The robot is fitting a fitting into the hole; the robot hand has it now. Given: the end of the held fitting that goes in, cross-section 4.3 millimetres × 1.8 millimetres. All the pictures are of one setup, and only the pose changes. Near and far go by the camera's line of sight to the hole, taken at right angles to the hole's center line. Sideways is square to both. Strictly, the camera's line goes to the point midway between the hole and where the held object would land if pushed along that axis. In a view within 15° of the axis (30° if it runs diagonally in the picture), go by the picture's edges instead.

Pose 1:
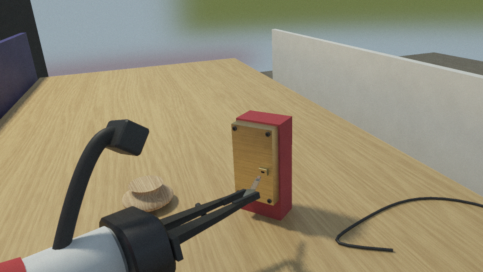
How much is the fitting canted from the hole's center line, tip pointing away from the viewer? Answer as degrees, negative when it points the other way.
11
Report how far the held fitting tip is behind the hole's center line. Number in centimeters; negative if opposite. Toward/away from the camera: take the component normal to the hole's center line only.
-0.13
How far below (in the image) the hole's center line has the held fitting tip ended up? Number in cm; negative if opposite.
0.14

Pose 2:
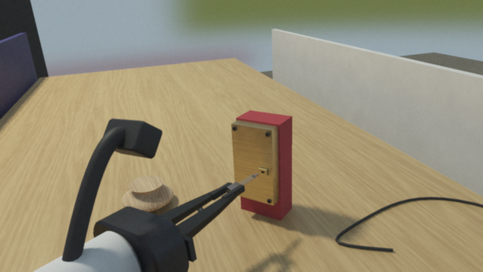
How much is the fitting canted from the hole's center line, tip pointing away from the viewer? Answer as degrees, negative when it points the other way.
-3
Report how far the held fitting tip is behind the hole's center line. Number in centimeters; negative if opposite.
0.19
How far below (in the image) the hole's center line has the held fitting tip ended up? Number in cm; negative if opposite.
-0.26

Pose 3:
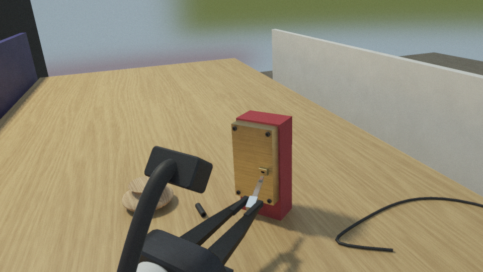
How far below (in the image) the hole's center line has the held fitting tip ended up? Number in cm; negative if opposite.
0.38

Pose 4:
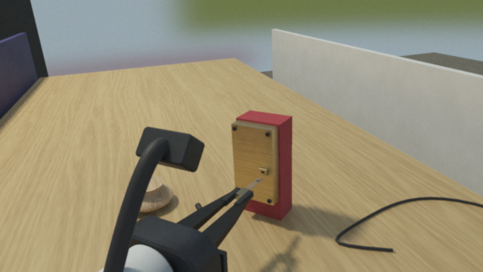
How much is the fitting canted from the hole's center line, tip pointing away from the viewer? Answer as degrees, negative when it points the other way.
3
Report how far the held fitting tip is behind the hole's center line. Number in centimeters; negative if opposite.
0.63
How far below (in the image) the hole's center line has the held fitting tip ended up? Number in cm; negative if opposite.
0.42

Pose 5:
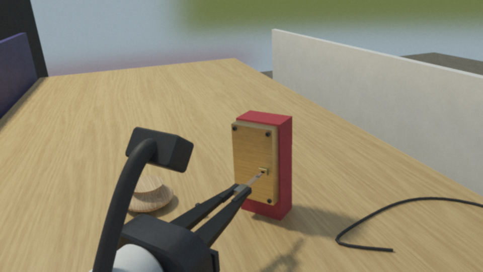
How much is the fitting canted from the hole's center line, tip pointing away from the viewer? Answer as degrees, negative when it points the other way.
0
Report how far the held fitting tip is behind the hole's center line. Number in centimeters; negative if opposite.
0.00
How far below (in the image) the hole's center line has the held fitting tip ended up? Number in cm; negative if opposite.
0.00

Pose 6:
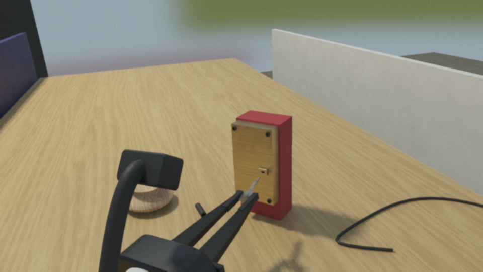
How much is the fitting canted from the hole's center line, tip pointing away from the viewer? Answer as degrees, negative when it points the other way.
10
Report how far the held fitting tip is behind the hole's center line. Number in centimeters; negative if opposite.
0.24
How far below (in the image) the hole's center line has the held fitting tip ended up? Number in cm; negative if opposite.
0.21
